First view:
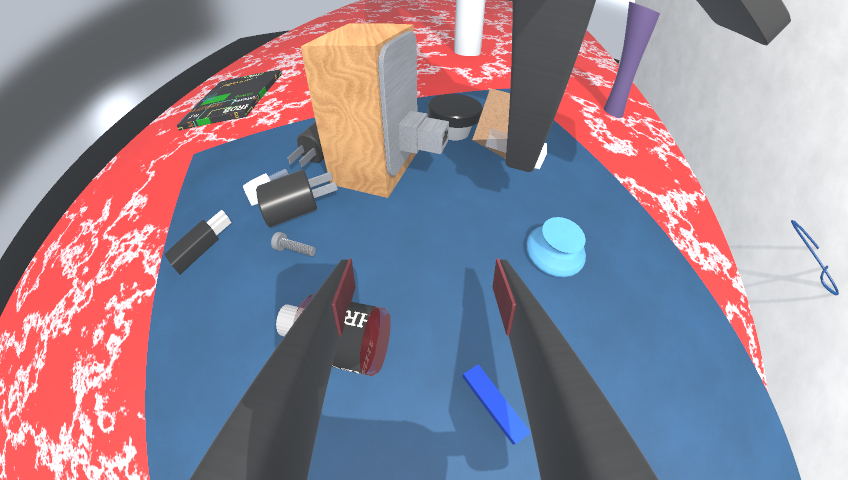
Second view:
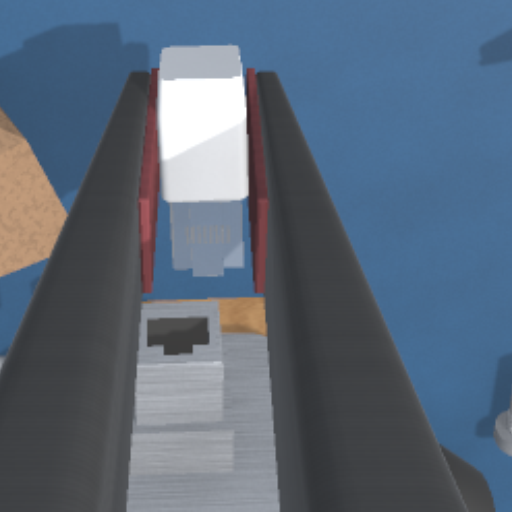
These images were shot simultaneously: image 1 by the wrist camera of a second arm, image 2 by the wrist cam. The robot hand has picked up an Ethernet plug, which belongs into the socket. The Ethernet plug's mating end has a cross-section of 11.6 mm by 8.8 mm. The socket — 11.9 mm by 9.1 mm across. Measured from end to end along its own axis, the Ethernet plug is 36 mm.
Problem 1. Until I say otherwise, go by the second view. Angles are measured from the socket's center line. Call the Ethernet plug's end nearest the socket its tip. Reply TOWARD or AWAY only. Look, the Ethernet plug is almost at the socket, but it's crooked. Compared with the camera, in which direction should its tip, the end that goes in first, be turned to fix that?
AWAY
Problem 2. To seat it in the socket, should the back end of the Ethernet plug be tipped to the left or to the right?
right
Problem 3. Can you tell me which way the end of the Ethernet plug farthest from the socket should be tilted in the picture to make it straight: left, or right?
Right
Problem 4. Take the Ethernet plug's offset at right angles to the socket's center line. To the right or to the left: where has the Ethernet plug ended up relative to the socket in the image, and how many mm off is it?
To the right, 6 mm
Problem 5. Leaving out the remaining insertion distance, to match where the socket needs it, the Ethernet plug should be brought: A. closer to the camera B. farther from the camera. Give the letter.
B
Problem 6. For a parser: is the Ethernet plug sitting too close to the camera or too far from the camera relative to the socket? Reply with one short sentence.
It is too close to the camera.
